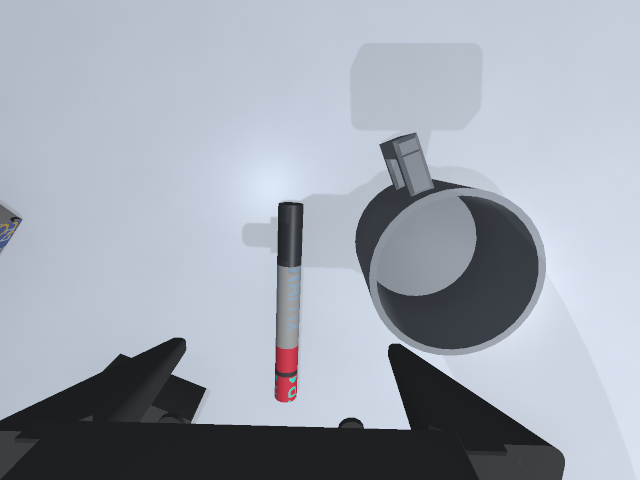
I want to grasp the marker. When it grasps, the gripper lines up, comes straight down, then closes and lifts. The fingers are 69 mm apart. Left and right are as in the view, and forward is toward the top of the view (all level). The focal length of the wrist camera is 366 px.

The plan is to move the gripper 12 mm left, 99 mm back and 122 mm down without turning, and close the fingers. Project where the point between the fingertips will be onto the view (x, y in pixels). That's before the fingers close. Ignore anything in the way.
(289, 385)

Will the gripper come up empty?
No
